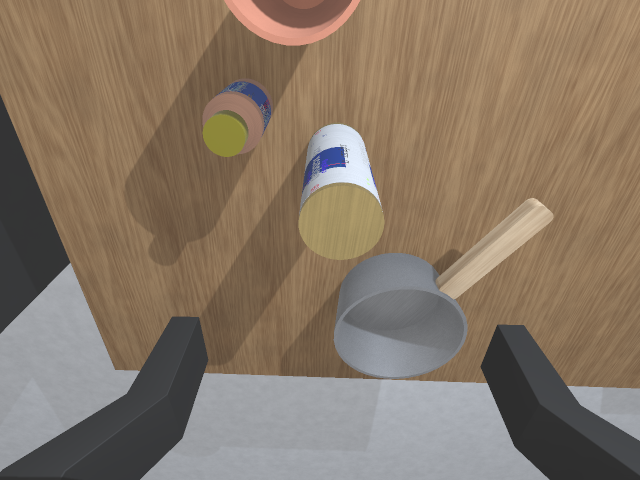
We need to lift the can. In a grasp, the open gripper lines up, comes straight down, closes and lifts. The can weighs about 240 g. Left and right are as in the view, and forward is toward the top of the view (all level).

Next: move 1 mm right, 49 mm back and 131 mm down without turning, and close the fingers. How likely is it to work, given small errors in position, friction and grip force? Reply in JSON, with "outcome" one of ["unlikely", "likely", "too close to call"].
{"outcome": "unlikely"}

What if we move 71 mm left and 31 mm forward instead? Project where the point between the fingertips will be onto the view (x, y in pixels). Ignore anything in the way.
(119, 272)

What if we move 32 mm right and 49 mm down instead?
(411, 261)

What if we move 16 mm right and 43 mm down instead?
(377, 269)

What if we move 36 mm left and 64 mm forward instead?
(214, 171)
